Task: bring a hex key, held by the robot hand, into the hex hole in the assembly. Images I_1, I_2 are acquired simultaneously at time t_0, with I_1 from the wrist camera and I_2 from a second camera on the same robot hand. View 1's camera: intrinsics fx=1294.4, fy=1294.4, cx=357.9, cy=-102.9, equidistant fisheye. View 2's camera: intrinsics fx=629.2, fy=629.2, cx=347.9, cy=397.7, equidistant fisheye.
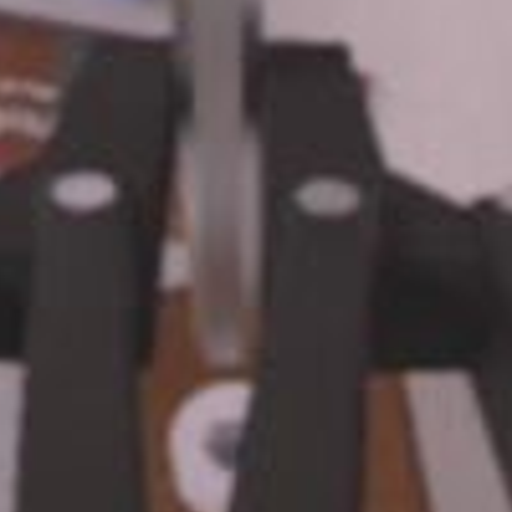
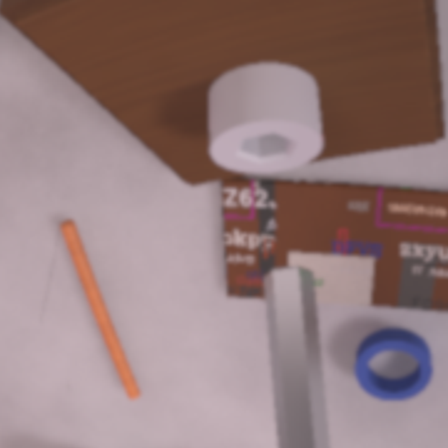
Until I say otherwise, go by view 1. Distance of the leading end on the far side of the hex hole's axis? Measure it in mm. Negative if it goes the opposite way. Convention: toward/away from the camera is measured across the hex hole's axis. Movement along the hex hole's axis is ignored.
+6.6

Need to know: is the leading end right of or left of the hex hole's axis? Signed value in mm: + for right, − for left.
-1.0

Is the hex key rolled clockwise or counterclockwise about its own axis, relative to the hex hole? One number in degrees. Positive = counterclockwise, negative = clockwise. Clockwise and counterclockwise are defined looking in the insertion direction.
-7

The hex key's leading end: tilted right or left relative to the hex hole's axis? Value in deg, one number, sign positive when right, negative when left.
0

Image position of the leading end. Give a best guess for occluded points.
[225, 339]

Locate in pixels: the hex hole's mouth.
[236, 441]

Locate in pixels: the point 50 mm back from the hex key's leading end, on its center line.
[219, 119]

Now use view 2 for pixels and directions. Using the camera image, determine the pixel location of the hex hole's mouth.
[266, 148]

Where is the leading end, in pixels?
[288, 272]

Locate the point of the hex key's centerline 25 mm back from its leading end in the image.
[301, 422]

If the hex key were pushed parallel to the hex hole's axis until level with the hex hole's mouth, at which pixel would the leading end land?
[280, 164]

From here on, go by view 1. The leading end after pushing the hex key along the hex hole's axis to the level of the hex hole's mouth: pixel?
[228, 400]
